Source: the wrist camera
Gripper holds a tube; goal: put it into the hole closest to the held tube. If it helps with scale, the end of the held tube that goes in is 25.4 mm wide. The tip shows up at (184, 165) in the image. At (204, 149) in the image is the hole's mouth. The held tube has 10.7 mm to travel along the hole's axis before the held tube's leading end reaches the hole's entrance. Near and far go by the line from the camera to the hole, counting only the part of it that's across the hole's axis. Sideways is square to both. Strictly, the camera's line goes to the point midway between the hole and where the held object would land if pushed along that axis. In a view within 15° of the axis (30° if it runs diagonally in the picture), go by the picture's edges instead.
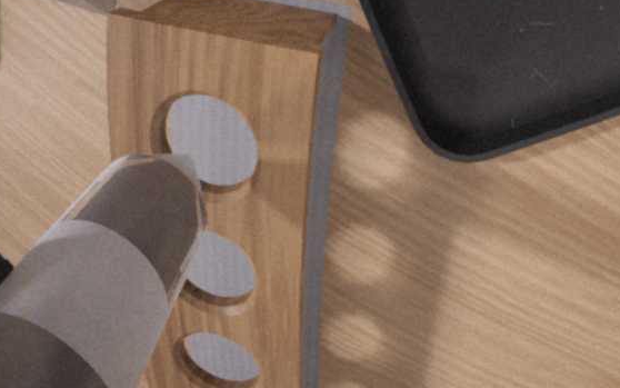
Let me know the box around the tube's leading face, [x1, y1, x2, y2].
[172, 153, 196, 177]

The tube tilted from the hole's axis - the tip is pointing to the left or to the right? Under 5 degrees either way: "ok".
ok

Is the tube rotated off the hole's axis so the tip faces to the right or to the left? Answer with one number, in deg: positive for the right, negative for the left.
-1

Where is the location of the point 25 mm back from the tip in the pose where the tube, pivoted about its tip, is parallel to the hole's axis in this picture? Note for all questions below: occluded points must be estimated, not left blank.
(140, 222)

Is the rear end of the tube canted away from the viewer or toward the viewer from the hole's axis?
toward

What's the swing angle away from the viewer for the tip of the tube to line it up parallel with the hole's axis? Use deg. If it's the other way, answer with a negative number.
-6

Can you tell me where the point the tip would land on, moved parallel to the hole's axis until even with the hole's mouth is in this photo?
(199, 146)
